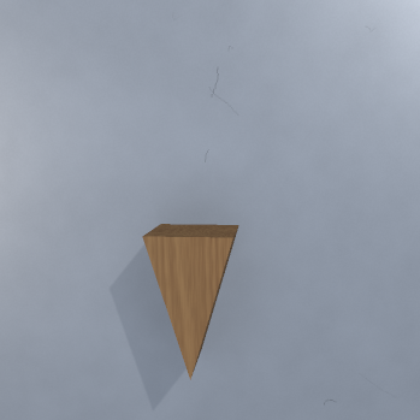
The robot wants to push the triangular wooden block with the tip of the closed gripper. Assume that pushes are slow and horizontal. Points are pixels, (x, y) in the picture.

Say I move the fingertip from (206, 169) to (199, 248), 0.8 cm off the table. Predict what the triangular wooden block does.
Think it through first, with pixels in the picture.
In the picture, it goes mostly down.
The center of mass is at (195, 276). Projected to the push's height, it's at (198, 270).
The push's line passes through the center of mass.
Pushing down, through the center of mass, slides it with almost no turn.
Answer: It slides along with almost no turn.
